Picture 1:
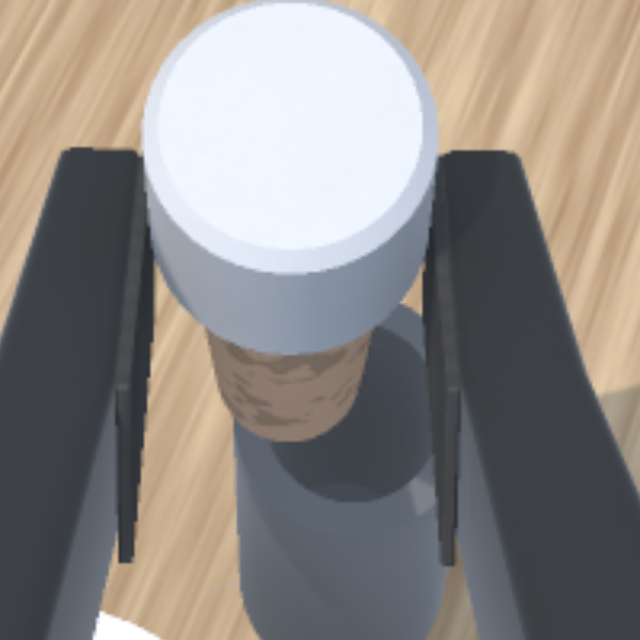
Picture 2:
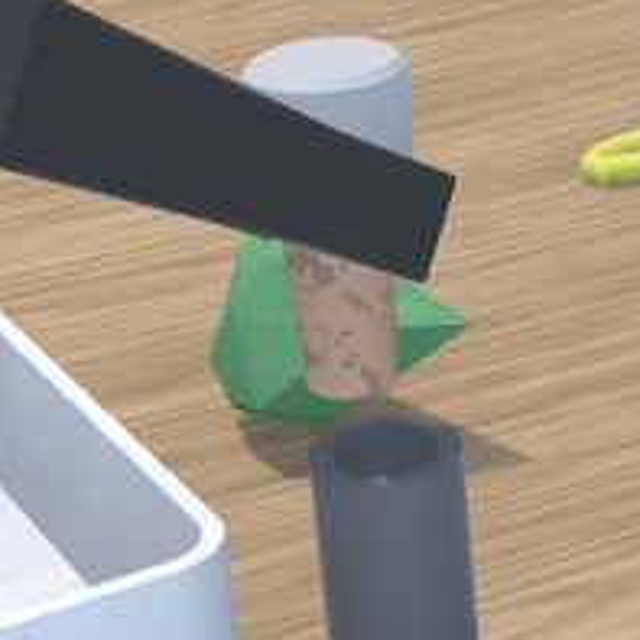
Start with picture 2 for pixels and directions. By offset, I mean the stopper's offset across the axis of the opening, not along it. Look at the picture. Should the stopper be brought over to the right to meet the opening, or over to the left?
right

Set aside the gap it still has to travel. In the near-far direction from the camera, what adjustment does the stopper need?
Move it nearer the camera.

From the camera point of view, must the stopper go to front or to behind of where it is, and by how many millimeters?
To front, 4 mm
